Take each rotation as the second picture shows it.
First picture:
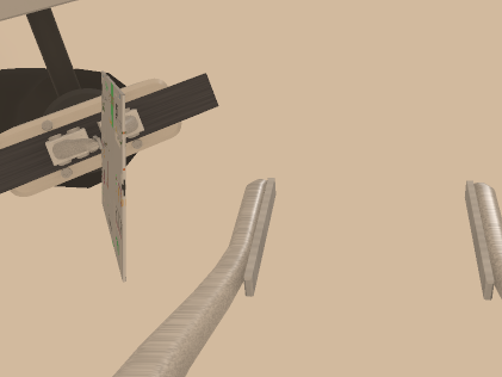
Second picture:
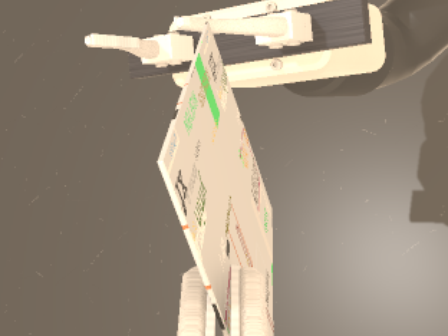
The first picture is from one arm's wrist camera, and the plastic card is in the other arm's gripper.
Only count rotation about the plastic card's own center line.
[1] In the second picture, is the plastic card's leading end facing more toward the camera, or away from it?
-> away
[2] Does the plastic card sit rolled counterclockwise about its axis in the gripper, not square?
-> yes
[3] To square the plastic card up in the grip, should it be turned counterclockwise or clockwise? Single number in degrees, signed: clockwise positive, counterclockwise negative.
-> 19
